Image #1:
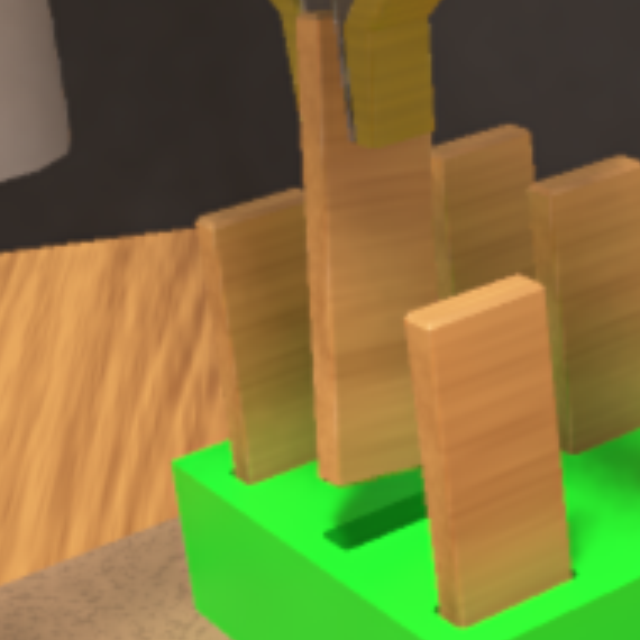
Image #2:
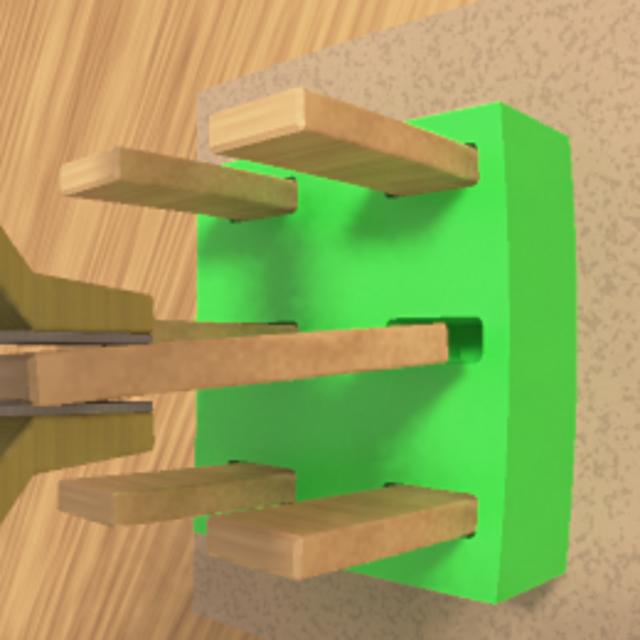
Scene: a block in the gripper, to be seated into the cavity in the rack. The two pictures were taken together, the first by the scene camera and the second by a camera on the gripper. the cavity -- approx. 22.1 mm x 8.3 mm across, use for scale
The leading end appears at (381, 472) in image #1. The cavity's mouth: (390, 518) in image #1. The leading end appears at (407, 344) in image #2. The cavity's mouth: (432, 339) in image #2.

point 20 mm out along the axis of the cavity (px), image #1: (375, 405)
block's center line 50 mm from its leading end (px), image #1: (368, 163)
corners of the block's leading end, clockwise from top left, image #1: (324, 481), (420, 456), (437, 463), (340, 488)
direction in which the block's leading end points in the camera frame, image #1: [0.04, 0.98, 0.17]
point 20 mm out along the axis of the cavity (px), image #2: (366, 336)
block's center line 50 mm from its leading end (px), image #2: (163, 365)
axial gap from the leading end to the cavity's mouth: 8.0 mm
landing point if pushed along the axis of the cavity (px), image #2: (432, 345)
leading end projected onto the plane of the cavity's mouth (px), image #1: (387, 516)

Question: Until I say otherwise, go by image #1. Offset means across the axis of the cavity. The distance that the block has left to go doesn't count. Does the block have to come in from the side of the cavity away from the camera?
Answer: Yes

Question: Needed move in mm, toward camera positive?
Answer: 0.9 mm

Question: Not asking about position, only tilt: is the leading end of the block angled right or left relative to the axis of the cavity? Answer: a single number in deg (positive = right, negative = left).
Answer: -4.6

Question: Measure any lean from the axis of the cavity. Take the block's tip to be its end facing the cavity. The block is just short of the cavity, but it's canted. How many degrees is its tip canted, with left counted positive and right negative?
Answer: +4.6°

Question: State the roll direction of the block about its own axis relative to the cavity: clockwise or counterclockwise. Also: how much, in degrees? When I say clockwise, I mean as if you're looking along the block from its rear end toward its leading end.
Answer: counterclockwise, 1.4 degrees

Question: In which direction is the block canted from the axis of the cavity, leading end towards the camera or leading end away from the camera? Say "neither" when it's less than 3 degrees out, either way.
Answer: towards
